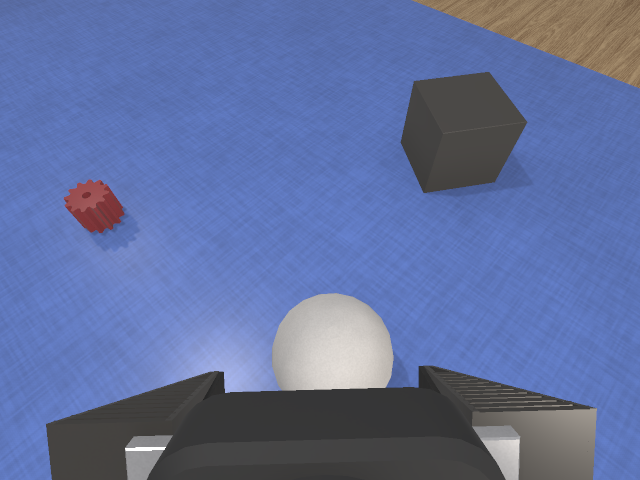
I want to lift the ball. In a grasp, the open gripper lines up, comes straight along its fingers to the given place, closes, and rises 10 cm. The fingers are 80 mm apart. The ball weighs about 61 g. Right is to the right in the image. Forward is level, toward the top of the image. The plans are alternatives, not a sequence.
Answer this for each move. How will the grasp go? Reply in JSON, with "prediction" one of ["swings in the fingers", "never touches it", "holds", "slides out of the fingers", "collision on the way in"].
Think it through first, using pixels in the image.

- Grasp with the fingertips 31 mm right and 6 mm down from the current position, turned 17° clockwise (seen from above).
Open fingertips: [305, 361] and [492, 413]
Their height above the table: 42 mm
Way in: a finger hits the ball at [300, 362].
Answer: {"prediction": "collision on the way in"}

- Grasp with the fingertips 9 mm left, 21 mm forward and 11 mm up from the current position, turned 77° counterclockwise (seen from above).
Open fingertips: [274, 428] and [318, 247]
Their height above the table: 59 mm
Way in: clear.
The fingers overlap it by 3 mm from their tips.
They meet a corner or a slope.
That's too steep for friction to hold.
Answer: {"prediction": "slides out of the fingers"}

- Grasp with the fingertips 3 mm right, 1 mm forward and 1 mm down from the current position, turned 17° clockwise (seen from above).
Open fingertips: [240, 355] and [425, 408]
Their height above the table: 47 mm
Way in: clear.
The fingers overlap it by 4 mm from their tips.
They meet a corner or a slope.
That's too steep for friction to hold.
Answer: {"prediction": "slides out of the fingers"}

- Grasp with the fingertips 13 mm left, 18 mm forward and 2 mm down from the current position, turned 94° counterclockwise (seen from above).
Open fingertips: [288, 266] and [297, 444]
Their height above the table: 46 mm
Way in: clear.
The fingers overlap it by 21 mm from their tips.
They meet a corner or a slope.
That's too steep for friction to hold.
Answer: {"prediction": "slides out of the fingers"}

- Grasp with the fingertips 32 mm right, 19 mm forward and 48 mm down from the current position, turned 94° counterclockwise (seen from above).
Open fingertips: [369, 301] and [396, 451]
Their height above the table: 0 mm
Way in: a finger hits the table at [381, 297].
Answer: {"prediction": "collision on the way in"}
